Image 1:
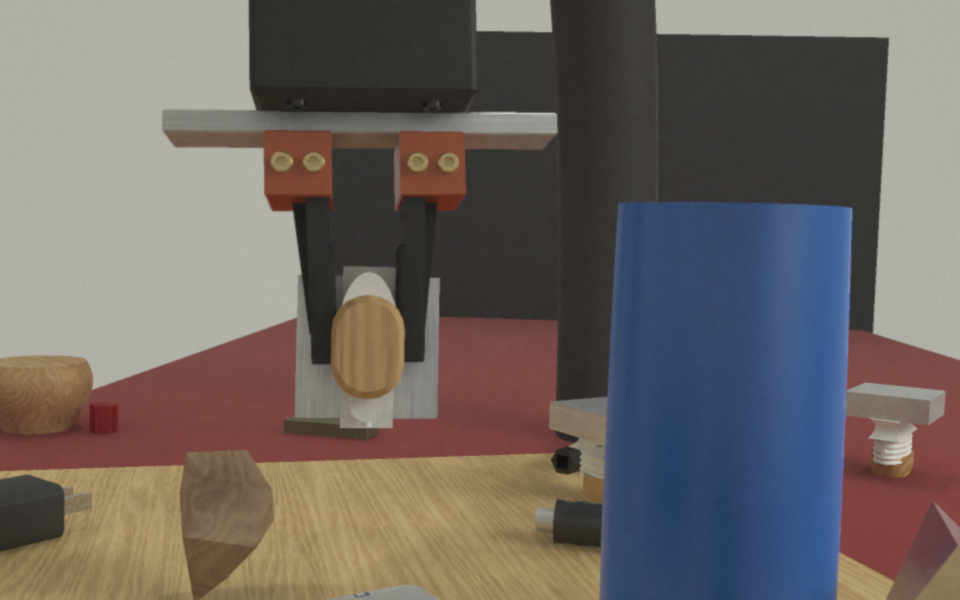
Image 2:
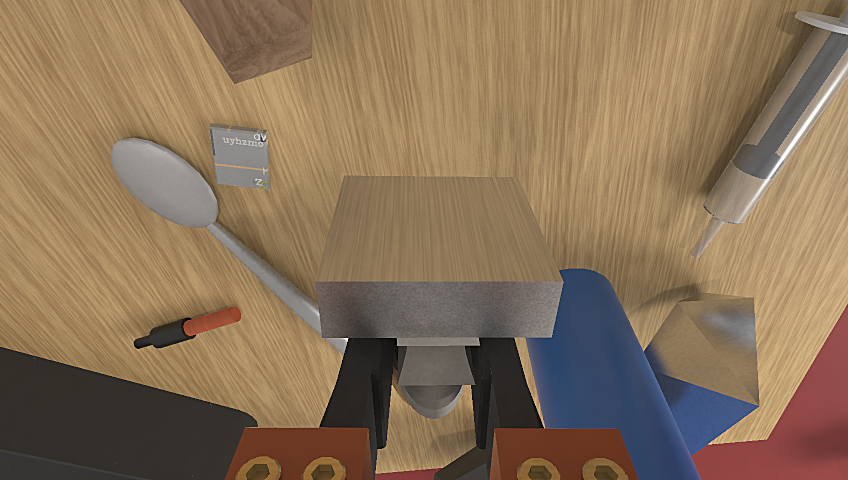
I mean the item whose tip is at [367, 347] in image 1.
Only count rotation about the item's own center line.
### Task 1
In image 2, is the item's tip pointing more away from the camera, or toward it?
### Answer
Away

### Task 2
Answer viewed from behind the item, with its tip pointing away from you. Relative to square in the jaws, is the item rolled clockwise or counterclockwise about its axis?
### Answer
Counterclockwise
